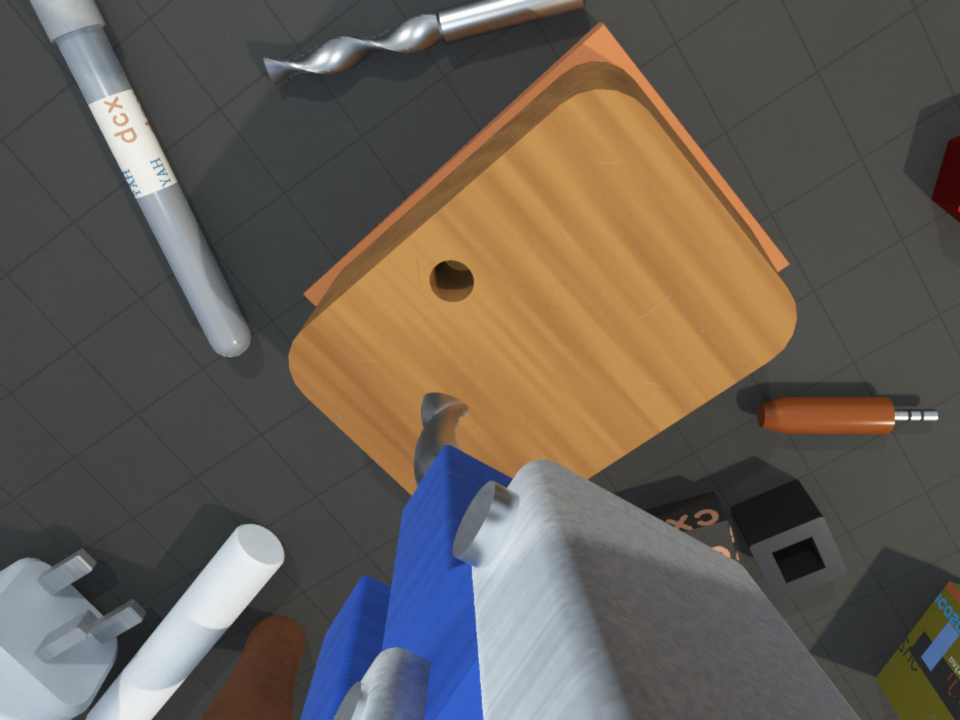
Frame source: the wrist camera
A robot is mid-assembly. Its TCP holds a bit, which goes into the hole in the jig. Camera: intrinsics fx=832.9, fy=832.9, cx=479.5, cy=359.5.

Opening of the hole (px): (451, 281)
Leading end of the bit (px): (445, 404)
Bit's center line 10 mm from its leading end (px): (444, 427)
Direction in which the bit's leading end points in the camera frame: [-0.02, -0.30, 0.96]
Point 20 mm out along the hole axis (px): (438, 320)
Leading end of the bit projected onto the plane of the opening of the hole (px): (474, 293)

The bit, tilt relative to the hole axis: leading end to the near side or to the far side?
Far side

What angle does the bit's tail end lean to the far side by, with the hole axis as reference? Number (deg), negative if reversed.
-11.3

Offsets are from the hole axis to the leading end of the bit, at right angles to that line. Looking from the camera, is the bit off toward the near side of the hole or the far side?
Far side

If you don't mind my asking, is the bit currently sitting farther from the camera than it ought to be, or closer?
farther

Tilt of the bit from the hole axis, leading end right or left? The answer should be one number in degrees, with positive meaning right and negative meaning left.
-3.4
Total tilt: 11.8°
